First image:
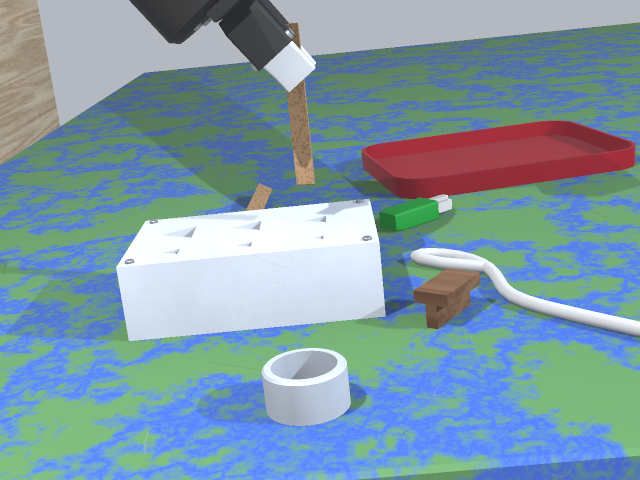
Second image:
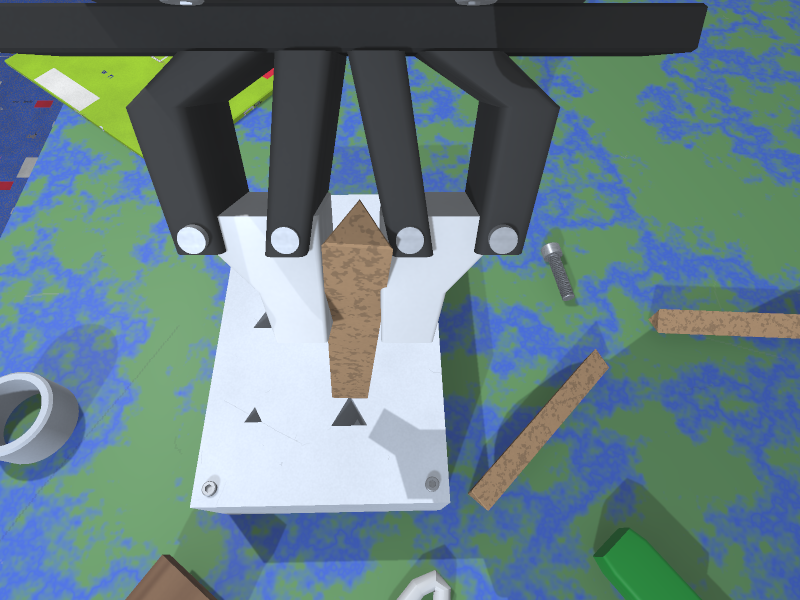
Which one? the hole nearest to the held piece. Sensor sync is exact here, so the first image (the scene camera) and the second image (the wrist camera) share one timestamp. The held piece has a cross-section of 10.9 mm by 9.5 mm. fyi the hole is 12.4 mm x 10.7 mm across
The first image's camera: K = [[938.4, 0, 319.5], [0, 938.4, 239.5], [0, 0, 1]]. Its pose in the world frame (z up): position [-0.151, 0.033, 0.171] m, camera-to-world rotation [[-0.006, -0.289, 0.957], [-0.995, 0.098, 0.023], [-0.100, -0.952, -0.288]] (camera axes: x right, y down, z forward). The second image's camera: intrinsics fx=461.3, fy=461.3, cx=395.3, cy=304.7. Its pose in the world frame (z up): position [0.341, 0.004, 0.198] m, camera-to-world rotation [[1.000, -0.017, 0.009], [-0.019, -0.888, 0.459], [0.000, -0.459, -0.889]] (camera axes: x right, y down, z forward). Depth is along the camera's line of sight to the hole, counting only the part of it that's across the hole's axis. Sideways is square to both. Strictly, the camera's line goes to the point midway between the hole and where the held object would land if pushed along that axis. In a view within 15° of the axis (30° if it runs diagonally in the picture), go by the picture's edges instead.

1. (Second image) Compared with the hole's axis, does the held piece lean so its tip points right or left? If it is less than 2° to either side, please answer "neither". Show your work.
Tip at (350,388)
50 mm back along its center line: (353,319)
If it were straight, that would be at (330,319)
The difference has a component of 22.5 px right
At about 4.65 px/mm, that's 22.5 / 4.65 = 4.8 mm
Its top leans asin(4.8 / 50) = 6° that way, so its tip points left
So: left
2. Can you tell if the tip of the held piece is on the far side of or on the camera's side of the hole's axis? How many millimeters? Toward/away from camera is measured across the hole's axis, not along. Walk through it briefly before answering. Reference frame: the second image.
The second image: tip at (350,388), hole at (349,415)
The first image: tip at (308,183), hole at (319,219)
Let g be the gap along the axis, d the offset away from the second image's camera, and s the offset to the right in the second image
s ≈ 2.9 mm
In the second image it looks 7.5 mm out along the axis: 0.26 g + 0.97 d - 0.03 s = 7.5
In the first image it looks 19.1 mm out along the axis: 0.96 g - 0.08 d + 0.25 s = 19.1
Solving: g = 19.4 mm, d = 2.6 mm
So: 2.6 mm to the far side
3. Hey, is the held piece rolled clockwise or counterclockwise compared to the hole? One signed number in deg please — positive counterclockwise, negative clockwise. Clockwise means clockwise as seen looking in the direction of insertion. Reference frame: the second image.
-1
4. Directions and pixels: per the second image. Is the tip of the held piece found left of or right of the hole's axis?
right
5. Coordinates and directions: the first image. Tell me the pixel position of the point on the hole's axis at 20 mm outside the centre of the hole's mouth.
(315,182)
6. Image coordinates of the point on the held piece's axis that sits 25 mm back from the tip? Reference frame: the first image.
(303,136)
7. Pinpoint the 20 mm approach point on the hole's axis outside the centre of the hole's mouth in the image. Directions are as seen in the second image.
(343,399)
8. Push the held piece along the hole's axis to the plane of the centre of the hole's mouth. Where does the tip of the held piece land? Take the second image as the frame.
(355,405)
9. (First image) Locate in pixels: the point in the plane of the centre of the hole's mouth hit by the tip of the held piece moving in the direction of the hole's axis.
(312,219)
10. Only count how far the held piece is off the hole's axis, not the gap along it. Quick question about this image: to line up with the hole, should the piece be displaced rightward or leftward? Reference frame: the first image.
It should be displaced rightward.
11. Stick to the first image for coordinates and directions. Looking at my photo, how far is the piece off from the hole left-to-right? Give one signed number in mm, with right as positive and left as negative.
-3.5 mm
